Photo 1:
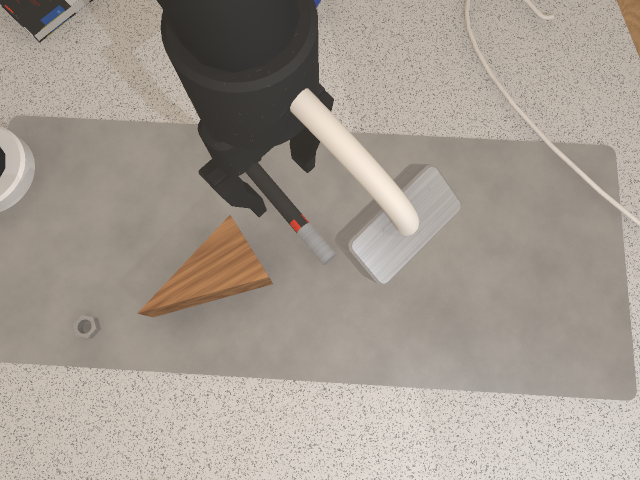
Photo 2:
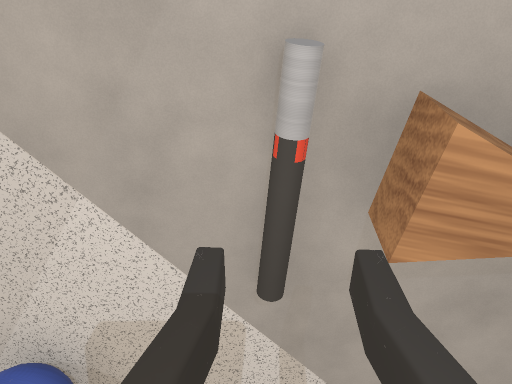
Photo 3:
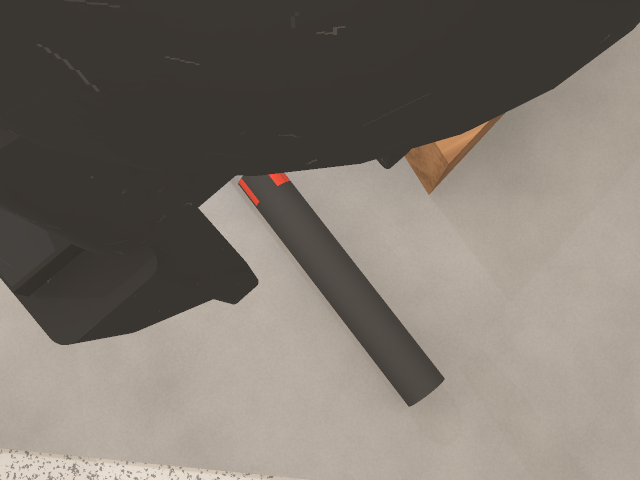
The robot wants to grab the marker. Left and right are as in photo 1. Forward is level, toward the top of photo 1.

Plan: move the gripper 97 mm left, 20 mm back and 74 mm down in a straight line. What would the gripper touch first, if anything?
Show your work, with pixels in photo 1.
Path of the gripper's tip: [279, 183] to [188, 228]
Height above the table: 68 mm to -7 mm
After 45 mm, a finger hits the triangular block at [230, 225].
Answer: The triangular block
